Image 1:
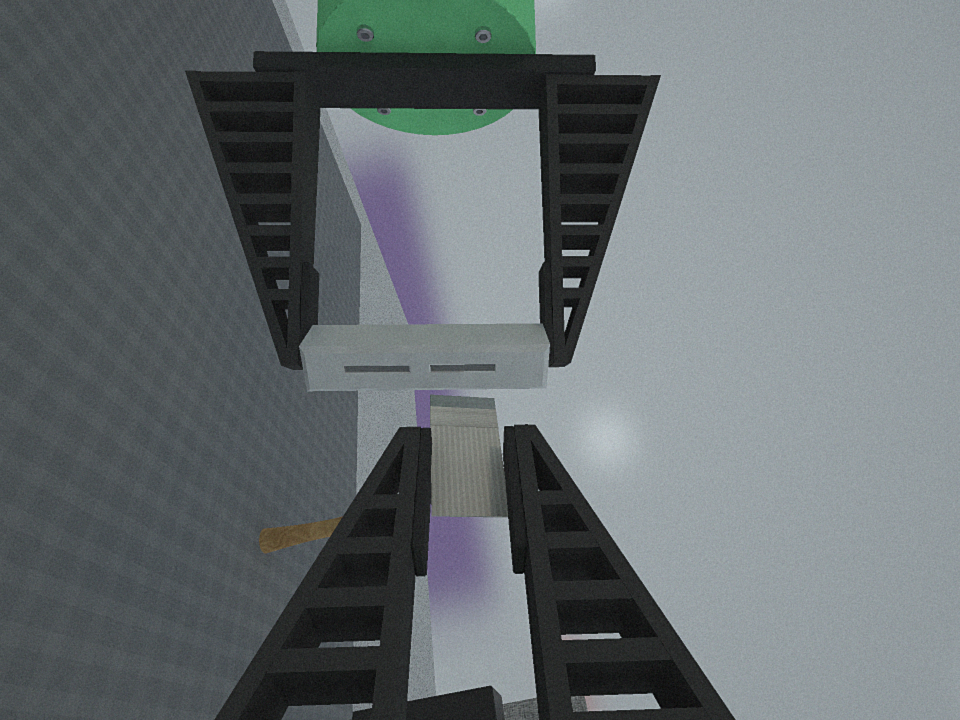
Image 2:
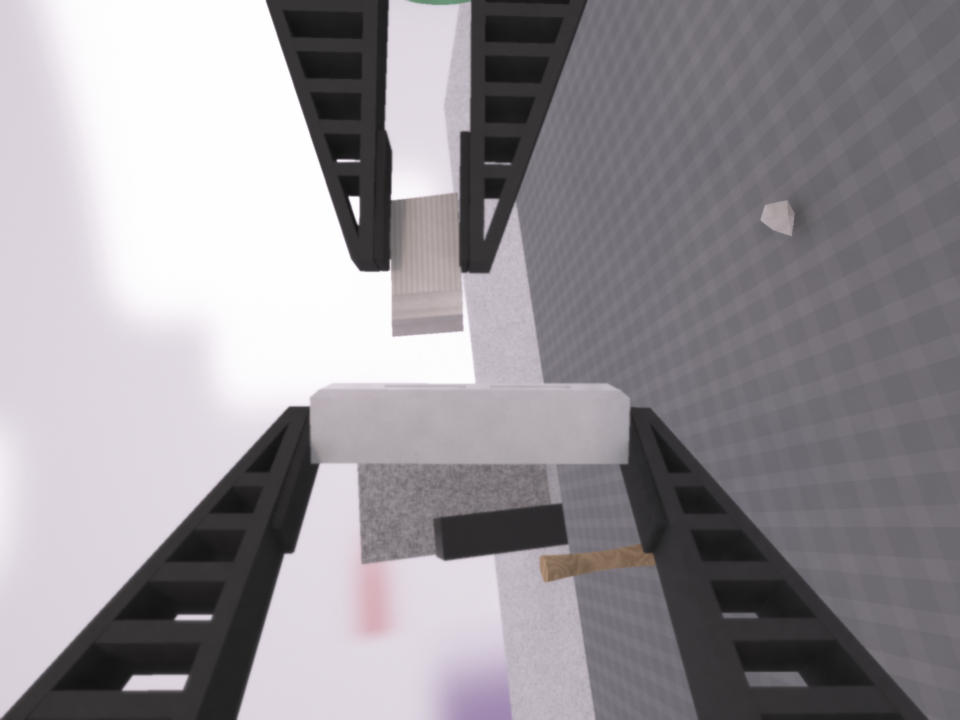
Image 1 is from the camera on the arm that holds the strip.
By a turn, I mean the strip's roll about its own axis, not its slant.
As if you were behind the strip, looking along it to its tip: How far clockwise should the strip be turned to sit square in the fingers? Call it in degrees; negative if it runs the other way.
-9.3

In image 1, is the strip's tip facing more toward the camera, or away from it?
away
